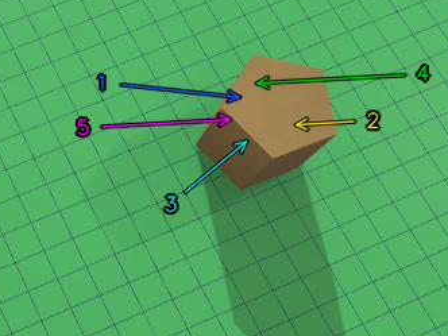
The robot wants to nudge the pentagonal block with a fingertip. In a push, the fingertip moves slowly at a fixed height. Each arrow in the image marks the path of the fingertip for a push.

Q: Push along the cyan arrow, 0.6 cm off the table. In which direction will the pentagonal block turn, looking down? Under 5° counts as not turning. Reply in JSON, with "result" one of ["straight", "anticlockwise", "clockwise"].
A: {"result": "straight"}
